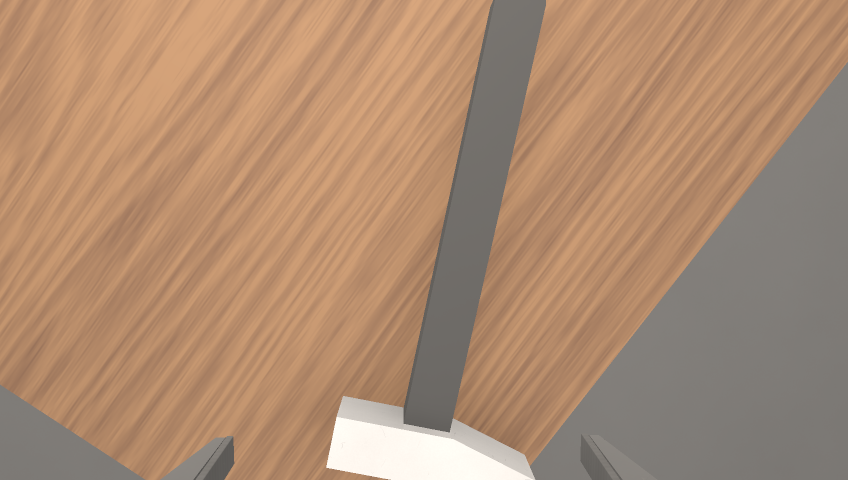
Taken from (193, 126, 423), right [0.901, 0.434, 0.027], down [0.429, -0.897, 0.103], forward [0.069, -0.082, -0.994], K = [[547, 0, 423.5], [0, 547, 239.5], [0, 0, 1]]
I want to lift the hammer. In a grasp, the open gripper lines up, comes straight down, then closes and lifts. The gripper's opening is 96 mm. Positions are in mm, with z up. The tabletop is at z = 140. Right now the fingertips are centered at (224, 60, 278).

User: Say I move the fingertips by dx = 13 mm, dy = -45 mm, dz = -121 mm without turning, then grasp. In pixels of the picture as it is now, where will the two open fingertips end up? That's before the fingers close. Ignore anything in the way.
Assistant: (298, 421) and (488, 420)

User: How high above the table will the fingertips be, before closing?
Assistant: 17 mm

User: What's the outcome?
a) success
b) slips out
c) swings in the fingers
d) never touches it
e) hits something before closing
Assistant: a

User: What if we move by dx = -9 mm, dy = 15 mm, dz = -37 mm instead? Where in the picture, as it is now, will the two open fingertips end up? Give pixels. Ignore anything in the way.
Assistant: (263, 346) and (544, 345)

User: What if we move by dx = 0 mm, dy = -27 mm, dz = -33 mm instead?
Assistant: (233, 470) and (515, 468)

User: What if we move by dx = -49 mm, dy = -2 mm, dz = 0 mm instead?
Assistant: (64, 381) and (421, 380)
